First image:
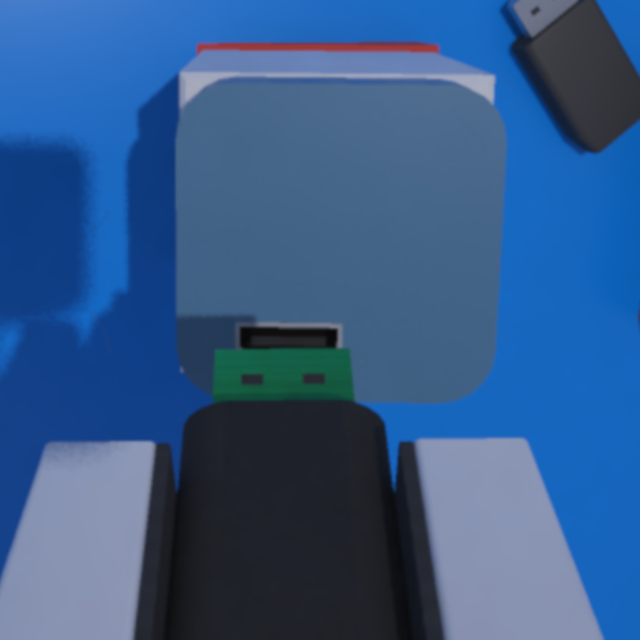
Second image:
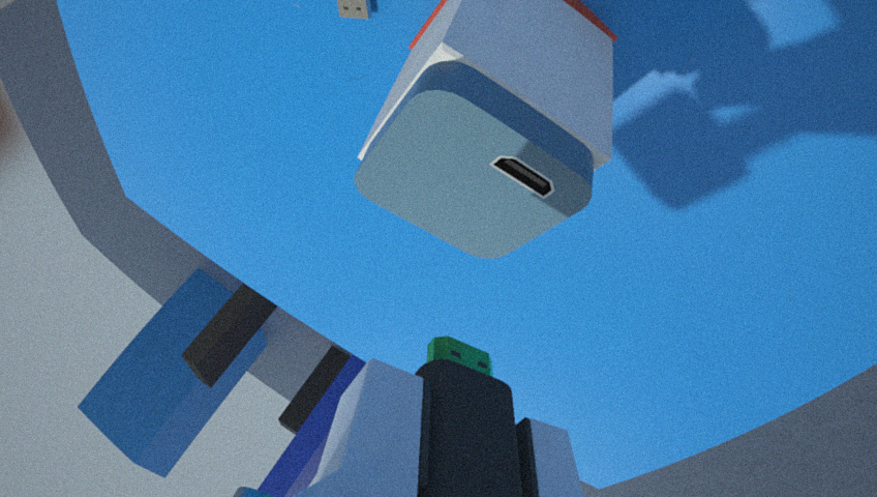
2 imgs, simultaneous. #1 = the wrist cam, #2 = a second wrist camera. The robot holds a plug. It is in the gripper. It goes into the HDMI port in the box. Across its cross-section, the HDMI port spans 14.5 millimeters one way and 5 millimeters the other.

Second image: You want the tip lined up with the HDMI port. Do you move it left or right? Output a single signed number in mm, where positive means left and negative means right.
-4.8

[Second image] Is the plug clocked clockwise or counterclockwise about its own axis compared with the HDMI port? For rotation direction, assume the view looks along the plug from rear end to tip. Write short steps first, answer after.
Across its tip, its midline runs from (433, 337) to (490, 361)
Matched to the HDMI port, that would run from (433, 336) to (490, 362)
So it's rolled about 2° counterclockwise
Answer: counterclockwise

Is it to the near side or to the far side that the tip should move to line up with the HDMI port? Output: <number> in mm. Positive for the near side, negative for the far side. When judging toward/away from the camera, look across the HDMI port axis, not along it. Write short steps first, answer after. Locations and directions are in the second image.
The second image: tip at (462, 350), HDMI port at (525, 175)
The first image: tip at (282, 362), HDMI port at (288, 343)
Let g be the gap along the axis, d the offset away from the second image's camera, and s the offset to the right in the second image
s ≈ -4.8 mm
In the second image it looks 36.7 mm out along the axis: 0.75 g + 0.66 d + 0.02 s = 36.7
In the first image it looks 1.9 mm out along the axis: 0.36 g - 0.85 d + 0.39 s = 1.9
Solving: g = 38.6 mm, d = 11.9 mm
Answer: 11.9

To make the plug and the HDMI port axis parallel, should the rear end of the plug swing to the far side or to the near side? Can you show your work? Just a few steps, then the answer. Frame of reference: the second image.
If it were straight, the plug would be seen about 70° from end-on
It's seen about 47° from end-on
Its rear end leans 70 - 47 = 23° to the near side, so its tip points to the far side
Answer: far side
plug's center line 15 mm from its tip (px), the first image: (285, 485)
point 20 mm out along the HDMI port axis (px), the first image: (291, 401)
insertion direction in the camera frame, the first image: [0.02, -0.16, 0.99]
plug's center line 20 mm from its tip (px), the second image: (464, 432)
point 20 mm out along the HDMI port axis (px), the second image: (510, 249)
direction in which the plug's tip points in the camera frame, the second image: [0.02, -0.58, 0.81]
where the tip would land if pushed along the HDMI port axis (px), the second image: (498, 203)
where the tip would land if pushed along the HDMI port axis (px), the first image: (278, 259)
